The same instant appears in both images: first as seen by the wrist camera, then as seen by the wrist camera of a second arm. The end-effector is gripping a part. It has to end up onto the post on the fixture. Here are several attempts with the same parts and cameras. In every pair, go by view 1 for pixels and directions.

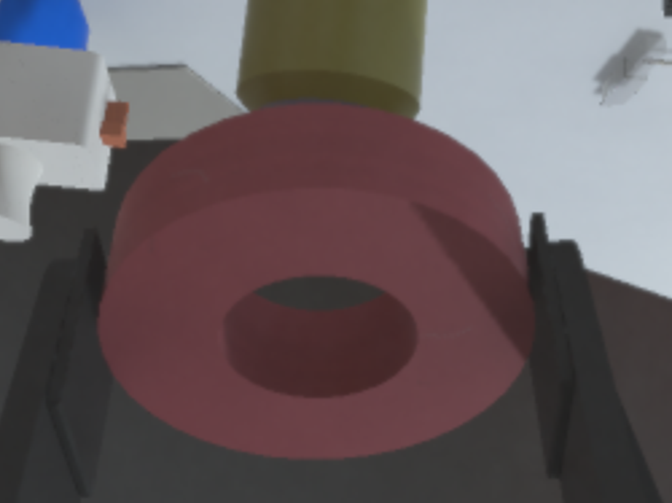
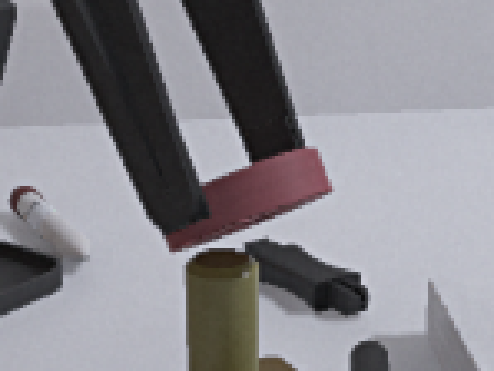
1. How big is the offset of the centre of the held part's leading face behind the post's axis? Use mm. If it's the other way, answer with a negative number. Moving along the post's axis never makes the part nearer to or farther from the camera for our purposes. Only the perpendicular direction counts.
8.7
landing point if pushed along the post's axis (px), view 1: (329, 149)
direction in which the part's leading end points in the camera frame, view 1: [-0.04, -0.65, 0.76]

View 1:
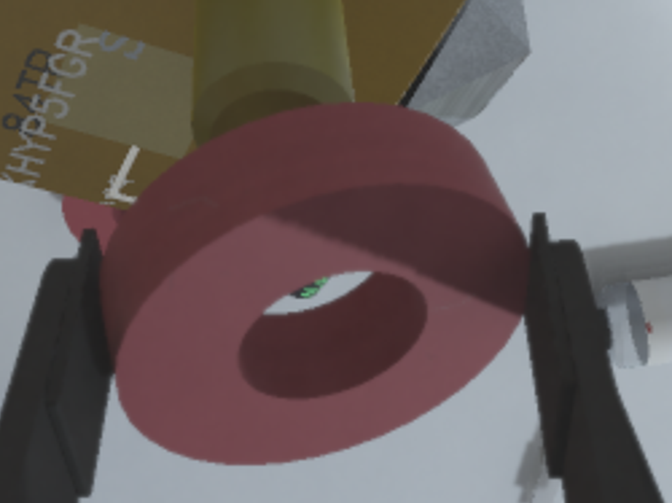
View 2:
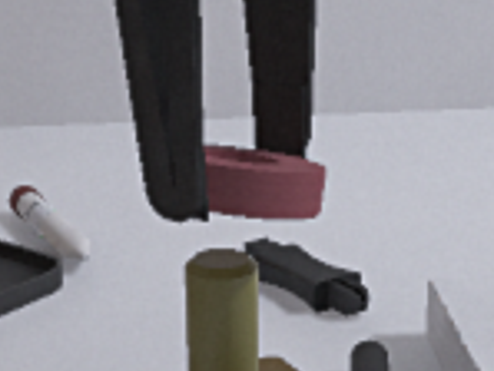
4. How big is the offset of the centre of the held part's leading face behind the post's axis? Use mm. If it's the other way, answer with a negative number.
2.6
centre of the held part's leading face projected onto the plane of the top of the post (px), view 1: (297, 154)
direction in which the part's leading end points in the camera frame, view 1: [-0.32, -0.64, 0.70]

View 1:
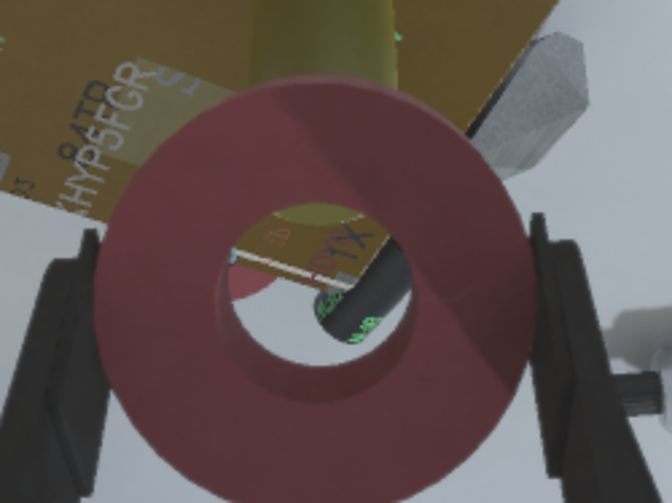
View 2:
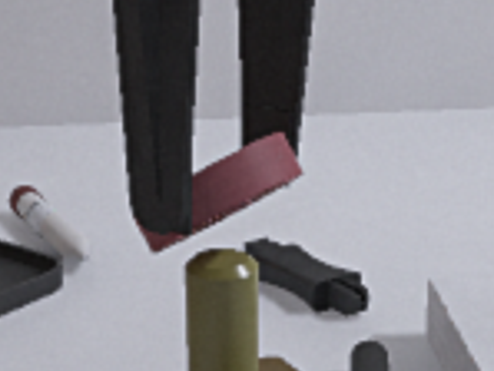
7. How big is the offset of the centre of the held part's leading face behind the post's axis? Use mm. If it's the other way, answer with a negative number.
2.1
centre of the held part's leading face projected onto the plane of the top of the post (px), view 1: (321, 194)
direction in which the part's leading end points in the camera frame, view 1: [-0.03, -0.07, 1.00]

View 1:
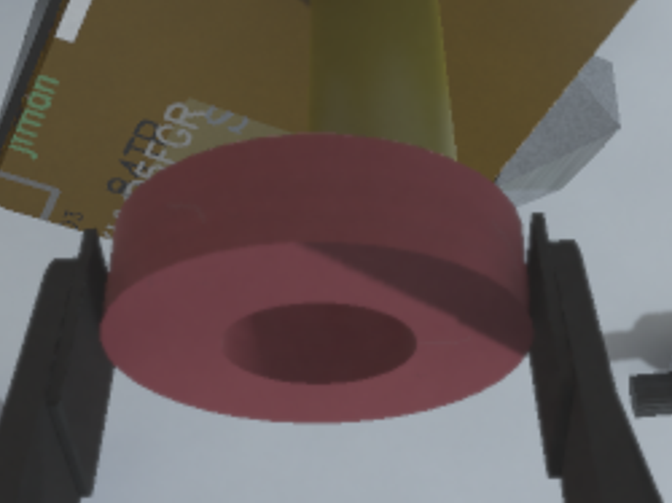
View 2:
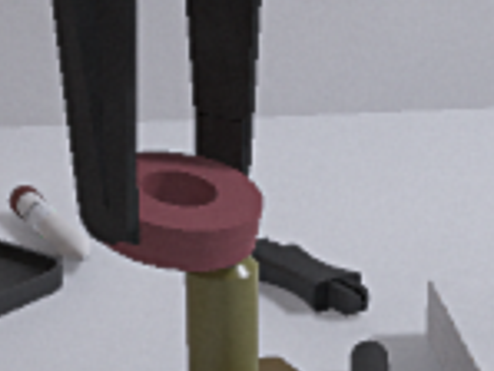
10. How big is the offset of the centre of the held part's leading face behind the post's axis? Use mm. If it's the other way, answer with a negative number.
-9.1
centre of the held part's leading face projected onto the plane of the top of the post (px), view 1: (321, 189)
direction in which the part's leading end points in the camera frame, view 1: [-0.02, -0.80, 0.60]

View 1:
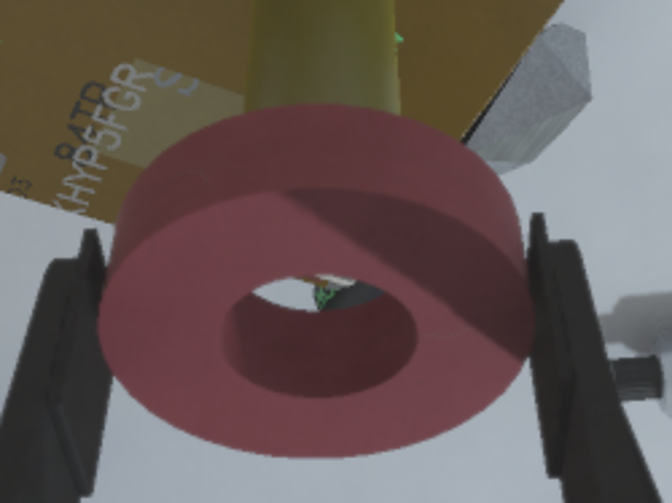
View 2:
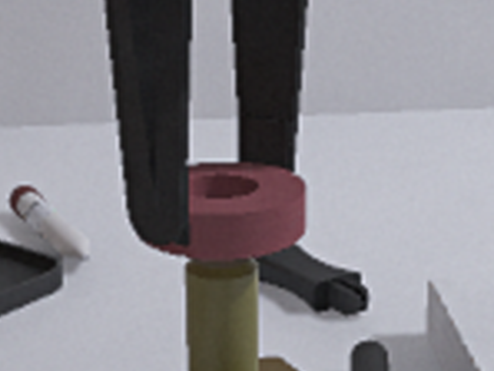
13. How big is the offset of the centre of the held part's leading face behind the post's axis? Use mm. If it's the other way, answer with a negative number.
0.0
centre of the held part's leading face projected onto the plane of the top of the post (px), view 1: (320, 198)
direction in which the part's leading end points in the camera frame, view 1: [-0.04, -0.65, 0.76]

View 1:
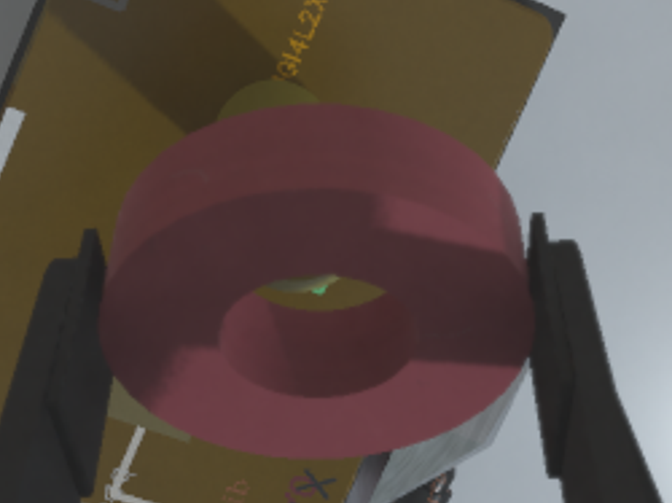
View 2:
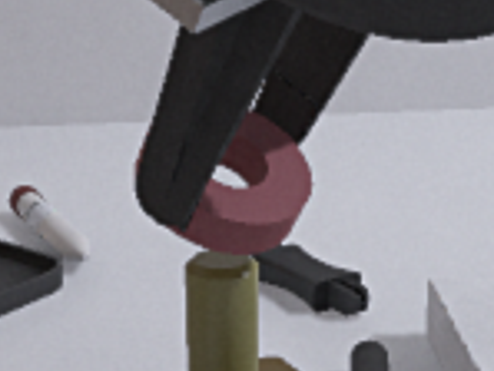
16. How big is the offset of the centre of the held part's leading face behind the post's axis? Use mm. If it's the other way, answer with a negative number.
-1.5
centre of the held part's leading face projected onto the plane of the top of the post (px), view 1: (304, 207)
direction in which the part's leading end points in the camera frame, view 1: [-0.04, -0.65, 0.76]
